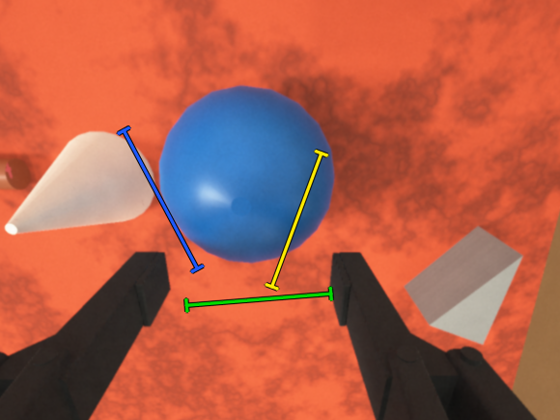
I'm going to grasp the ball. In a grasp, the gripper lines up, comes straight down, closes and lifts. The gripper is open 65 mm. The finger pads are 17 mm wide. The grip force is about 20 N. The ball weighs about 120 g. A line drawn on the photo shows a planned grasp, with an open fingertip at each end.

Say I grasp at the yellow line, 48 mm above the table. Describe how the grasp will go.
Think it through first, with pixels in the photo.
Open fingertips: [271, 286] and [321, 153]
Way in: a finger hits the ball at [303, 152].
Answer: A finger hits the ball on the way in.
